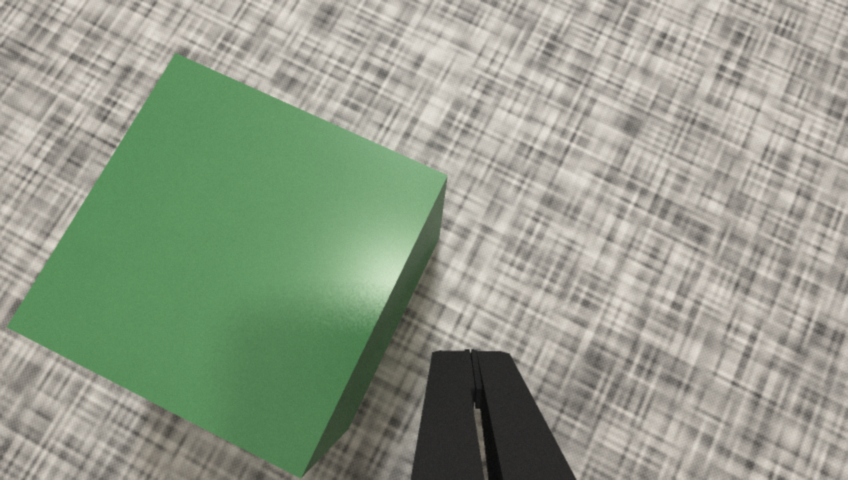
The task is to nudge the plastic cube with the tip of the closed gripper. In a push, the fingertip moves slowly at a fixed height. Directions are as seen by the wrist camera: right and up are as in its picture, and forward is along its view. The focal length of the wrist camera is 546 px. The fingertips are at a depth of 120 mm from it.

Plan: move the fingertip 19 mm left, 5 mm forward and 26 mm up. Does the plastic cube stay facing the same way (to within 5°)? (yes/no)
no

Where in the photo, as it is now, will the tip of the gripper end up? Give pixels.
(385, 241)

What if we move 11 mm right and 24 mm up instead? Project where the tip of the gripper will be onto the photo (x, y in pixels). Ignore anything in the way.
(517, 251)
